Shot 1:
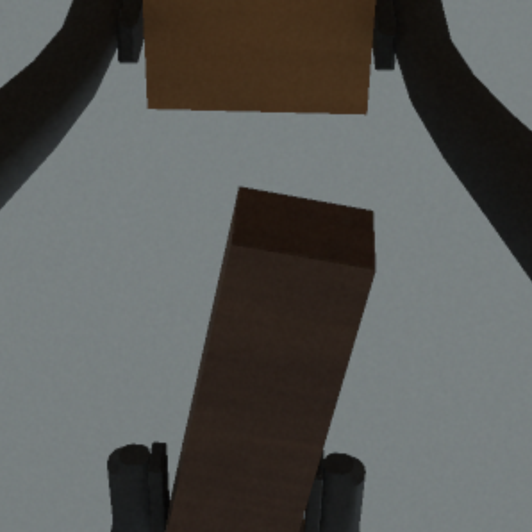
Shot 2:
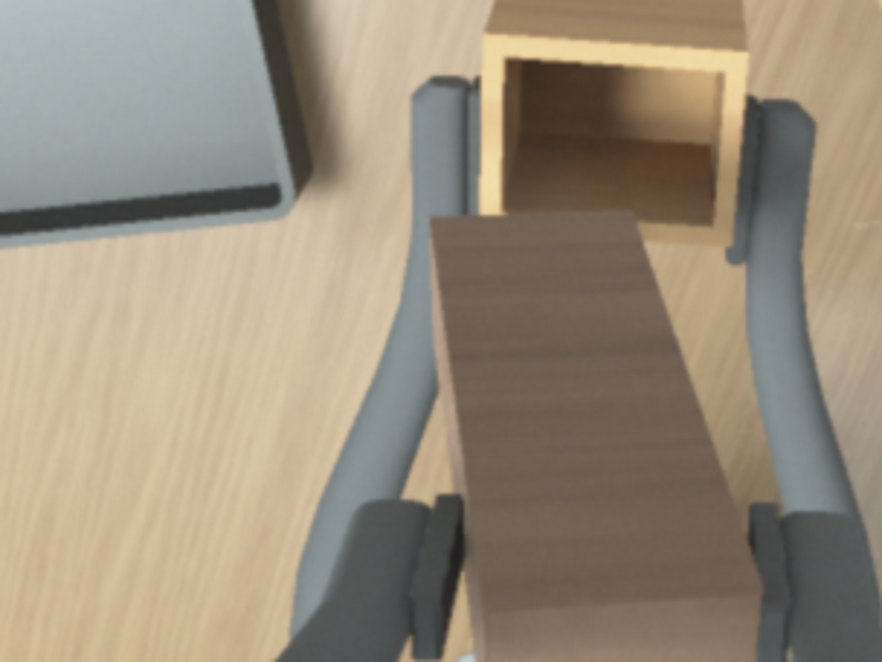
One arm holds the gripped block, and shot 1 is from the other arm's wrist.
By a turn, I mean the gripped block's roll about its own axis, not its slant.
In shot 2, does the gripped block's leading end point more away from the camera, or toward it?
away
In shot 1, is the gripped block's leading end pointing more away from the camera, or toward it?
toward
